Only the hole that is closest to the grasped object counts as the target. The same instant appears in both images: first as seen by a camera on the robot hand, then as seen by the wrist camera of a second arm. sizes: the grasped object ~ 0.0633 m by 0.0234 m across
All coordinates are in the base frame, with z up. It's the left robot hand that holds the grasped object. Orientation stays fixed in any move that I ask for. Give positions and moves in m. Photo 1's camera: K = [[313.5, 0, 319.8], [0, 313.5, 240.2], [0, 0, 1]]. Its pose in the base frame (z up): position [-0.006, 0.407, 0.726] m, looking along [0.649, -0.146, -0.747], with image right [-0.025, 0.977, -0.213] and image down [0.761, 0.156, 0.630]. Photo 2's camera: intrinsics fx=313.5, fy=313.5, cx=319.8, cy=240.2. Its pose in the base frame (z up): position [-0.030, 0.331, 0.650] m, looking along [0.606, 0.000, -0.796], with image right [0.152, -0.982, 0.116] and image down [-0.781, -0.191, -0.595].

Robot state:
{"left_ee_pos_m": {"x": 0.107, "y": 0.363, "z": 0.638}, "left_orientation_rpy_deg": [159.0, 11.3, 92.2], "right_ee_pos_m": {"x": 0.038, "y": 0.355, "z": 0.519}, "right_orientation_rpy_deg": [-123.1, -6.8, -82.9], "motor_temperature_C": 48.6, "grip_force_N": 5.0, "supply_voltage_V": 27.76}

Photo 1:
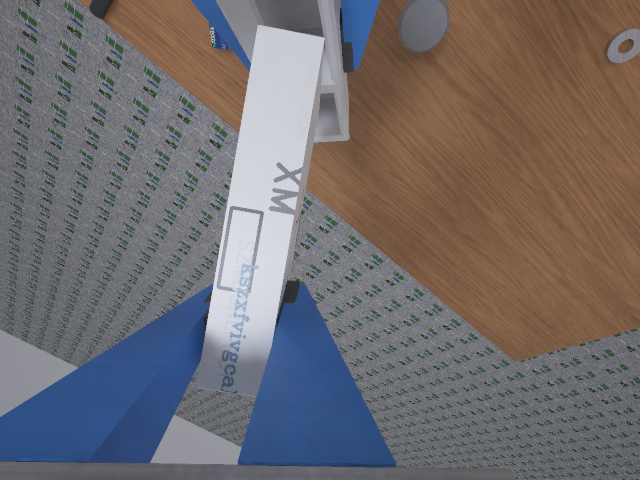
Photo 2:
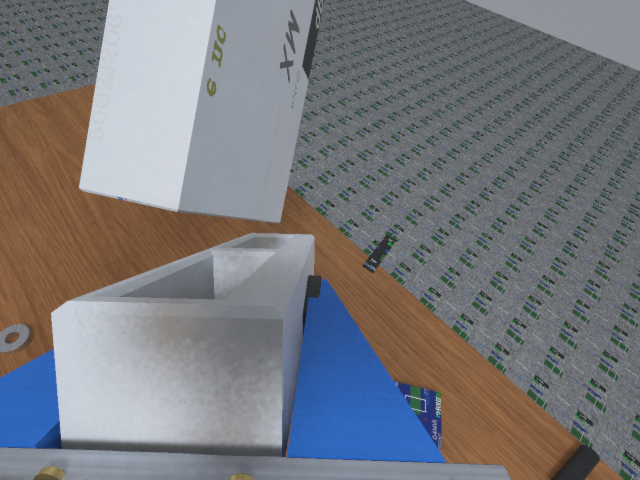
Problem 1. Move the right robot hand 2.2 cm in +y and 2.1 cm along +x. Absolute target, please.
{"x": 0.059, "y": 0.377, "z": 0.519}
